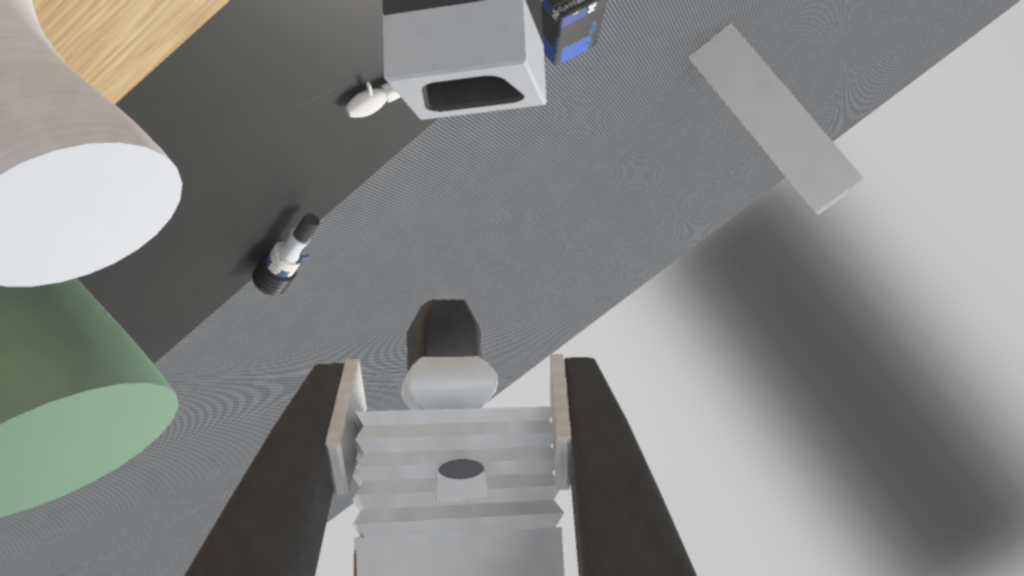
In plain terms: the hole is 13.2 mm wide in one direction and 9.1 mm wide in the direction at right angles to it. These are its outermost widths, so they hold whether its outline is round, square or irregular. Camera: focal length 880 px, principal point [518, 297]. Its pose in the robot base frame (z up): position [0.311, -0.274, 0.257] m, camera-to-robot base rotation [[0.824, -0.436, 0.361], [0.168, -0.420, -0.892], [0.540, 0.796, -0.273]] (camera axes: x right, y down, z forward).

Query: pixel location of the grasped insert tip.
[445, 303]

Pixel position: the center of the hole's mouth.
[468, 93]

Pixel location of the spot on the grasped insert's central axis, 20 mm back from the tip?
[449, 433]

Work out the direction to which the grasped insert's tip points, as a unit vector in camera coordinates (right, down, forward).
[-0.05, -0.97, 0.24]

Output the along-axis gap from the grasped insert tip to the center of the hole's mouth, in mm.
25.5

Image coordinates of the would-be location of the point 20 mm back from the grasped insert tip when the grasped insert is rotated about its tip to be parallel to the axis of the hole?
[449, 433]

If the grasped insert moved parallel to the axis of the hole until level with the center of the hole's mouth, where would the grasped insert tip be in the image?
[440, 146]

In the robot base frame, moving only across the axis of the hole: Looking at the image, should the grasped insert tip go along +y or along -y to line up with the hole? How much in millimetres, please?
20.5 mm +y

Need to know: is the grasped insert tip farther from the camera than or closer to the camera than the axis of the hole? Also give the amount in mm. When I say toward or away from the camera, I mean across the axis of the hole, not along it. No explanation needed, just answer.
20.8 mm farther

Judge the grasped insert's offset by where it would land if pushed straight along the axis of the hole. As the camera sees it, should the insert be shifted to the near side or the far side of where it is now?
the near side

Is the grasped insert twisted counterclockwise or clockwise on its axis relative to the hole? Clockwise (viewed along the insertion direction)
clockwise

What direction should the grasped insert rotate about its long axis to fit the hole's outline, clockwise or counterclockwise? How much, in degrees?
24 deg counterclockwise

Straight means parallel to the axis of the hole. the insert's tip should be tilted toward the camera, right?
yes

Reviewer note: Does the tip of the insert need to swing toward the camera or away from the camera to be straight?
The tip needs to swing 4° toward the camera.

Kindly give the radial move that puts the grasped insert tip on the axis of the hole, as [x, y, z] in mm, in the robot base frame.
[-1.0, 20.5, 5.5]

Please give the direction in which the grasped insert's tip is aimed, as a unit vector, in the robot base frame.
[0.47, 0.18, -0.87]

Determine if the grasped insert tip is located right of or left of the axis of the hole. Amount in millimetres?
4.4 mm left

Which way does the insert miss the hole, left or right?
left
